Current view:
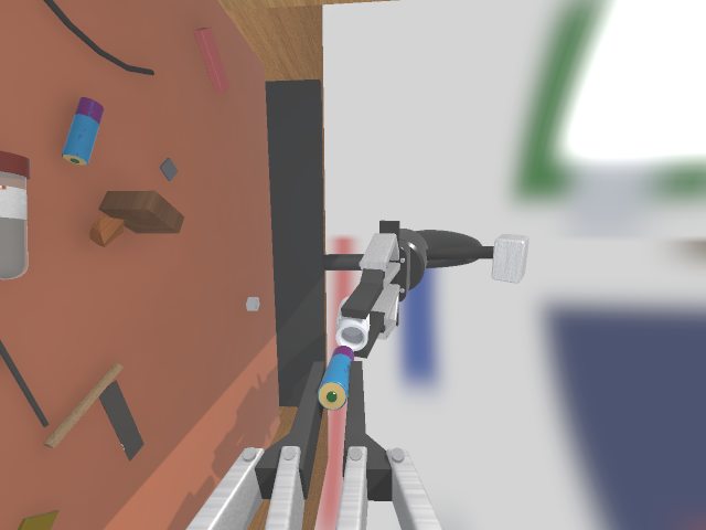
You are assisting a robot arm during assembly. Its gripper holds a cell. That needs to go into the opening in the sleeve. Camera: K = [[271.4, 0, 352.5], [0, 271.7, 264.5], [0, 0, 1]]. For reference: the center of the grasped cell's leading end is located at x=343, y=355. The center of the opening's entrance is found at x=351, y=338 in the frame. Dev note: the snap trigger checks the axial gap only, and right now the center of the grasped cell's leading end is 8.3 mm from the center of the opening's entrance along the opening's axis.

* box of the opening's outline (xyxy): [340, 328, 362, 347]
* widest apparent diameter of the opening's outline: 22 px
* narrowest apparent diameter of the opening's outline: 18 px
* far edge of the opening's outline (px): x=350, y=347
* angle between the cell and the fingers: 18 deg
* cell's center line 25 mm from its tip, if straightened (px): x=340, y=385
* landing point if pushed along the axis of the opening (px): x=344, y=347
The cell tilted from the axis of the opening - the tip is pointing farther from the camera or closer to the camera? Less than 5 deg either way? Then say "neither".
farther
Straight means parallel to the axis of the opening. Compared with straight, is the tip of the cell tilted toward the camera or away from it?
The tip is tilted 17° away from the camera.
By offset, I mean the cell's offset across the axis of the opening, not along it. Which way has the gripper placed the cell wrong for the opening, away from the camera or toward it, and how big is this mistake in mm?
Away from the camera, 8 mm.
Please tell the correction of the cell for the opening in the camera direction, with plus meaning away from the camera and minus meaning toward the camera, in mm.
-8 mm
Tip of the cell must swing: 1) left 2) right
1
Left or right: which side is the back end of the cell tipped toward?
Left
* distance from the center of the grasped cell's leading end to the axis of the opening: 0.9 cm
